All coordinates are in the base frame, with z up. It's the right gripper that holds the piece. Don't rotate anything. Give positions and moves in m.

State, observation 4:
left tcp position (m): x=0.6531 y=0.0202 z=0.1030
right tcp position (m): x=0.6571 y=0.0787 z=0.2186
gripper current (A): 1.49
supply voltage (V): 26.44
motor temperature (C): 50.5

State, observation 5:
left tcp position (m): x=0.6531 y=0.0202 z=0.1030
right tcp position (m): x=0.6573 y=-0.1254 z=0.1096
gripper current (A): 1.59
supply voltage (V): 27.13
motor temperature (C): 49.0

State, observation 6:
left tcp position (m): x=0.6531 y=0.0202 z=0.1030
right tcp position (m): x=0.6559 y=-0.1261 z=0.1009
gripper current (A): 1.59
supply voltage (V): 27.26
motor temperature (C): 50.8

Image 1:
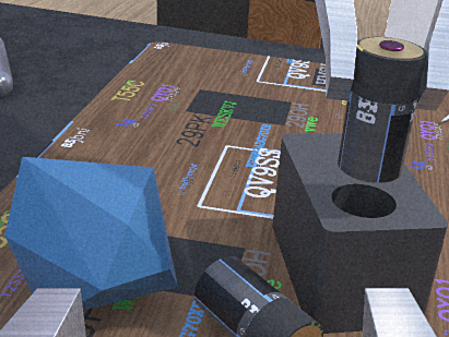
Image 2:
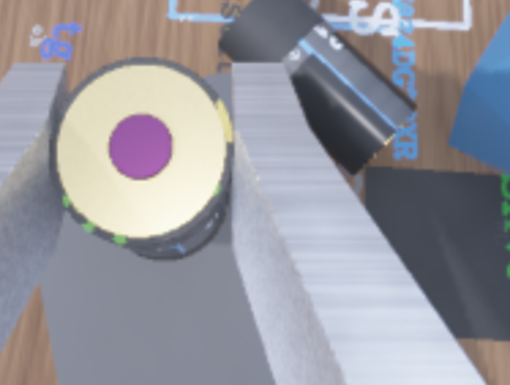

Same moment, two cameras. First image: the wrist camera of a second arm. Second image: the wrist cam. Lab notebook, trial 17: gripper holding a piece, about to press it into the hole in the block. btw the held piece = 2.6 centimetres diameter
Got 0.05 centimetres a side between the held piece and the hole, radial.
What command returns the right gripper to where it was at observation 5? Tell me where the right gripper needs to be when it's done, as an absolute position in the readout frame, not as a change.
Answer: x=0.6573 y=-0.1254 z=0.1096
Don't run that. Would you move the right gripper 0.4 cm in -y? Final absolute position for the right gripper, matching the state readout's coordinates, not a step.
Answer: x=0.6559 y=-0.1301 z=0.1009
